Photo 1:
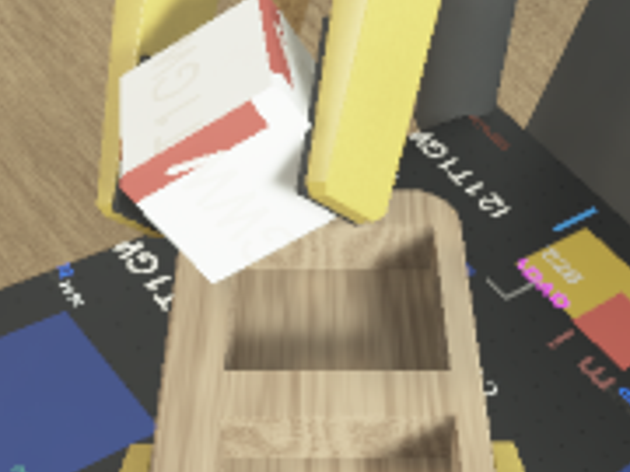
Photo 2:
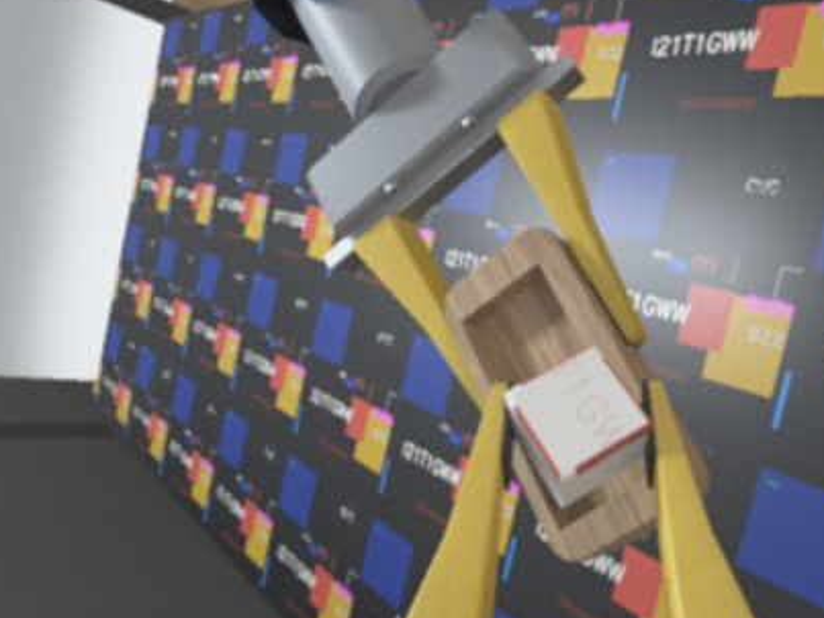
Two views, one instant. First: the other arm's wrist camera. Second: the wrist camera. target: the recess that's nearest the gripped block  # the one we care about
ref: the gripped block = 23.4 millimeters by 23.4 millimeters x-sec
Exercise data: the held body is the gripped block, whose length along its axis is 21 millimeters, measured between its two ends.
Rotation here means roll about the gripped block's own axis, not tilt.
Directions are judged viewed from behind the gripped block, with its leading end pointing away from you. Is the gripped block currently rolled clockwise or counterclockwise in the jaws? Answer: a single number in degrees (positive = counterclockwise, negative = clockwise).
32
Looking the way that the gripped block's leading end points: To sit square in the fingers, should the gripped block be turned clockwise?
Yes
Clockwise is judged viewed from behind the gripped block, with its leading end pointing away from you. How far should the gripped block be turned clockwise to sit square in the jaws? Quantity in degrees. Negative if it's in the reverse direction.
32
